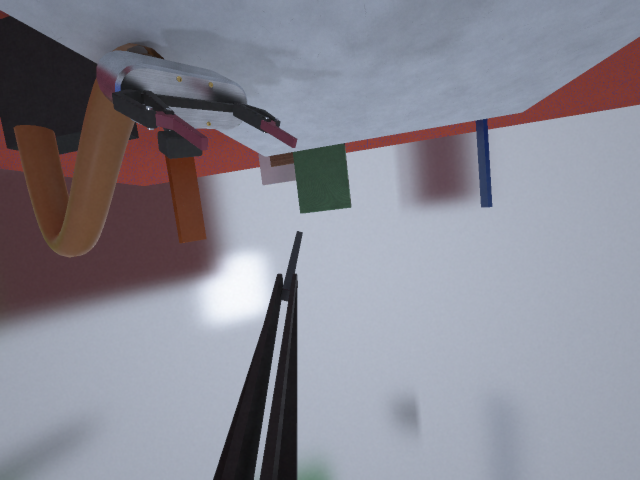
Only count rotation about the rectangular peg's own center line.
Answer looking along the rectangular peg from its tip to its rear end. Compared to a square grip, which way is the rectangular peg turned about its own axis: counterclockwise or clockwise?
Counterclockwise
